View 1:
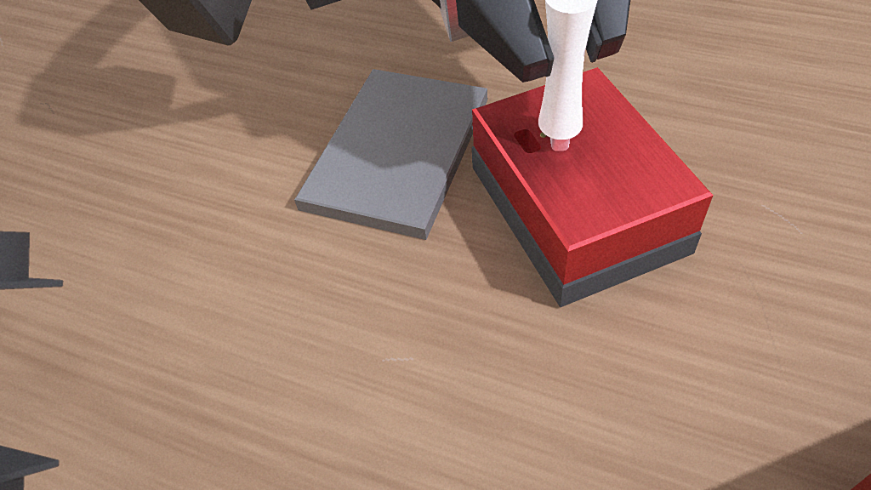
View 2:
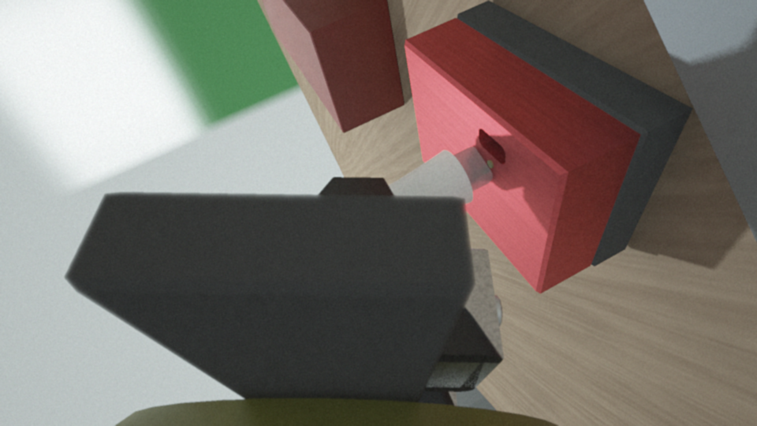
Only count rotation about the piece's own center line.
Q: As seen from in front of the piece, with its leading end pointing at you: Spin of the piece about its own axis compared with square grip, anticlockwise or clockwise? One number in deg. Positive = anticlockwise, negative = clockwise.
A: +13
